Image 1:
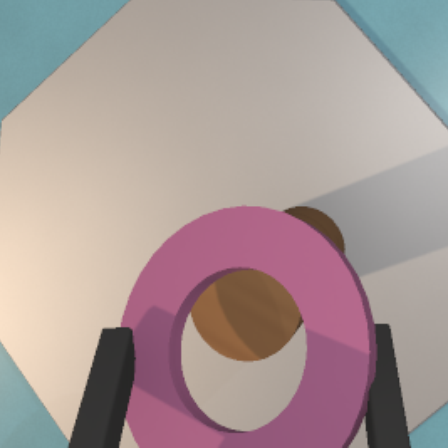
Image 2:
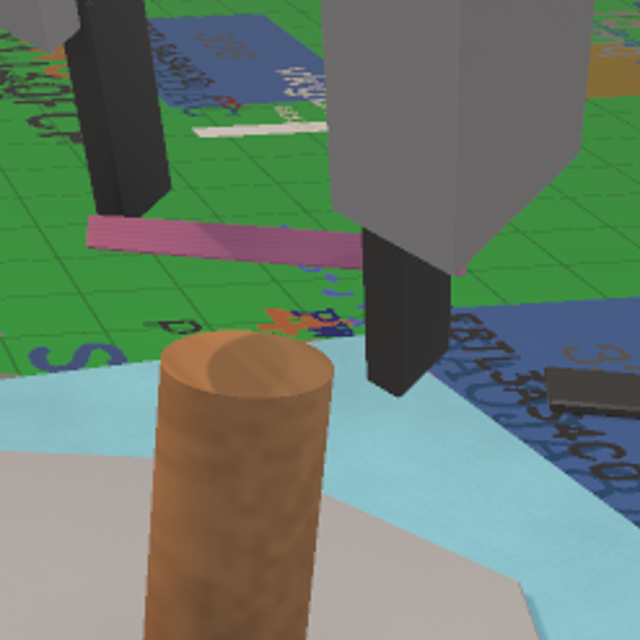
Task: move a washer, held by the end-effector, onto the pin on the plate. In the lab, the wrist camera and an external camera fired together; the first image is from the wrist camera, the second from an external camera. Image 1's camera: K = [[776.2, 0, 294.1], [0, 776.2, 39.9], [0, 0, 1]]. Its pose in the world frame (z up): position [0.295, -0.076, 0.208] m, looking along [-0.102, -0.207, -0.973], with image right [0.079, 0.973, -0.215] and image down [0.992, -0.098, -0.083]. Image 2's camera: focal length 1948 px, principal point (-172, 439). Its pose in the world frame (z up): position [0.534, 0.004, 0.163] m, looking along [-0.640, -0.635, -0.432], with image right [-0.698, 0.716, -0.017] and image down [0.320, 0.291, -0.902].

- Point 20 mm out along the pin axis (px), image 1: (210, 330)
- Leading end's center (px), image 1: (246, 347)
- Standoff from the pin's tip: 16 mm
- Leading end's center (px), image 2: (271, 261)
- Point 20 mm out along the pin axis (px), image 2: (258, 217)
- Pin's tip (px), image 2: (246, 362)
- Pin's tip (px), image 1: (244, 301)
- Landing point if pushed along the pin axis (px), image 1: (269, 321)
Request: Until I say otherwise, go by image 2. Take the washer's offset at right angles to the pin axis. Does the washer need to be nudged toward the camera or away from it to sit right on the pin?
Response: Away from it
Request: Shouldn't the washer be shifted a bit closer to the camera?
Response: No
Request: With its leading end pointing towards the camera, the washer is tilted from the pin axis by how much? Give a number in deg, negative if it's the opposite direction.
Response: +19.6
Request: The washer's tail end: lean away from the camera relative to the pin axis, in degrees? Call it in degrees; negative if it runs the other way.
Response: +19.6
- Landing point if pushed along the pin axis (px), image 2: (261, 381)
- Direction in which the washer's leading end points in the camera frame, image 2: [-0.07, 0.99, 0.12]
